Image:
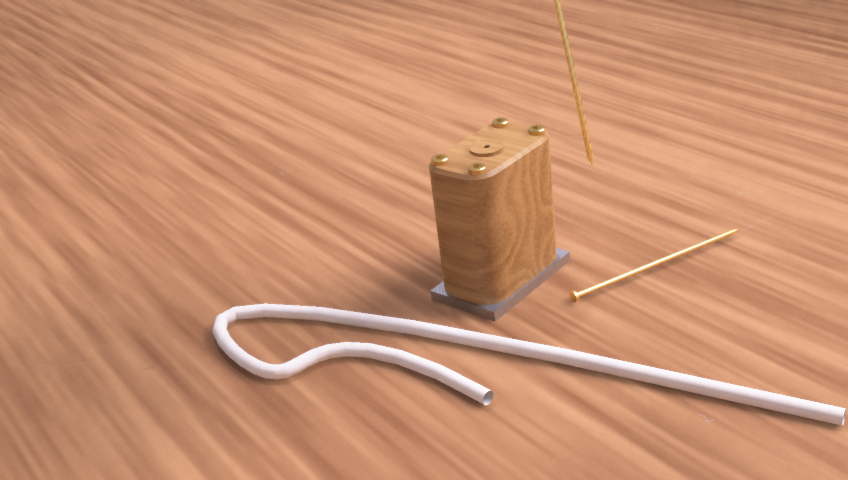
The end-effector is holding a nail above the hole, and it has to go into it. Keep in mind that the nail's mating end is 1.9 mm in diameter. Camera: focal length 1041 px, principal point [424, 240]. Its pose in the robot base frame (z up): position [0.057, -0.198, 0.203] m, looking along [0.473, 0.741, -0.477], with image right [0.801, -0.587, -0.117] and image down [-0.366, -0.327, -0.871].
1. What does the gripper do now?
Swing the nail's top 8° right and 15° toward the camera, pivoting on its tip. Move the nail 34.7 mm left and 25.3 mm away from the camera. Then slide it straight in.
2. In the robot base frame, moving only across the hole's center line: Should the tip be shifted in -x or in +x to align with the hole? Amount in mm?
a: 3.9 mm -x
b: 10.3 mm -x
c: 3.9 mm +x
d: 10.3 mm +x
b
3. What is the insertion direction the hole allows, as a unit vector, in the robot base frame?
[0.00, 0.00, -1.00]
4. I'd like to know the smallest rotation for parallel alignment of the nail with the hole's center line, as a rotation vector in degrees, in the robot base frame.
[17, -3, 0]
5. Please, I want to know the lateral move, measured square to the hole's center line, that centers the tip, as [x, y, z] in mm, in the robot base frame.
[-10.3, 41.7, 0.0]
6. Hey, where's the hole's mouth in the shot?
[486, 146]
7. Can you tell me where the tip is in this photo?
[592, 165]
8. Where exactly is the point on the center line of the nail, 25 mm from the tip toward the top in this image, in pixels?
[576, 89]
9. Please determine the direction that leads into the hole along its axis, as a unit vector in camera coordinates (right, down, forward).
[0.12, 0.87, 0.48]
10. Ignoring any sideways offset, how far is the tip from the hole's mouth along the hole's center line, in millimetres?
1.4 mm
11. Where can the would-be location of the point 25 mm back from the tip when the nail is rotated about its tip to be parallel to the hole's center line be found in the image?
[588, 92]
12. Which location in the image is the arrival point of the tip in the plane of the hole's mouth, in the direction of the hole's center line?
[592, 169]
